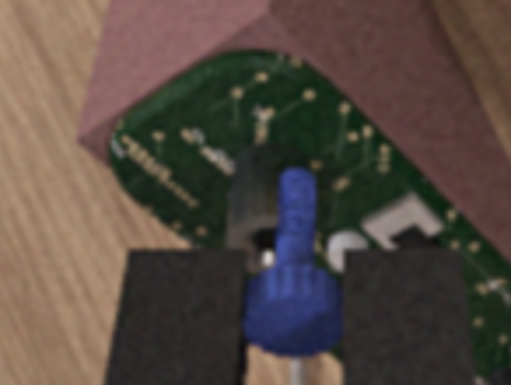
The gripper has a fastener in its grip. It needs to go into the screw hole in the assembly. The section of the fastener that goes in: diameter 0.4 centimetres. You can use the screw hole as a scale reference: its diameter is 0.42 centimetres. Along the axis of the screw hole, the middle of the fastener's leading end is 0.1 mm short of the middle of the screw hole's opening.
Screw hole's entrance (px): [269, 246]
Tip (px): [297, 181]
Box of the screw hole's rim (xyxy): [250, 233, 287, 258]
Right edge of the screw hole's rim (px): [287, 246]
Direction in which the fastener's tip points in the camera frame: [0.00, -0.69, 0.72]
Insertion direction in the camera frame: [0.00, -0.69, 0.72]
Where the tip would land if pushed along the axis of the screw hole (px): [297, 180]
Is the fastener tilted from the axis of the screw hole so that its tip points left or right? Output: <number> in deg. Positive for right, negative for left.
0
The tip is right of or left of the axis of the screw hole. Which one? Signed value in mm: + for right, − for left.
3
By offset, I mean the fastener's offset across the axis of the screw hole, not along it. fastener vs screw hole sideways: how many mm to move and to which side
3 mm, left
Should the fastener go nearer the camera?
No
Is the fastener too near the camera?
Yes
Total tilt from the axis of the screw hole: 0 degrees
